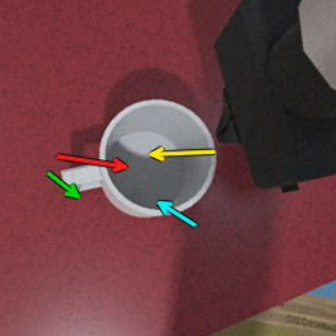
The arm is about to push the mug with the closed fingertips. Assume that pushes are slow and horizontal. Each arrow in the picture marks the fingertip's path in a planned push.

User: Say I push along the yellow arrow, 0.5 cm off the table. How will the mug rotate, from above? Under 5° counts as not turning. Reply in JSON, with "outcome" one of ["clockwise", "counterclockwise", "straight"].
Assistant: {"outcome": "counterclockwise"}
